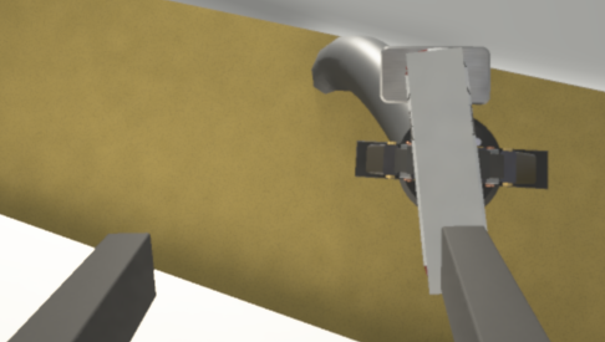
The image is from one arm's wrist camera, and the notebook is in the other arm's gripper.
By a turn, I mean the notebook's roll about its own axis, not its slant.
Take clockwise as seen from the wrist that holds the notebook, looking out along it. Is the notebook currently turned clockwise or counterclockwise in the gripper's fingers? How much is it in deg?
8° clockwise
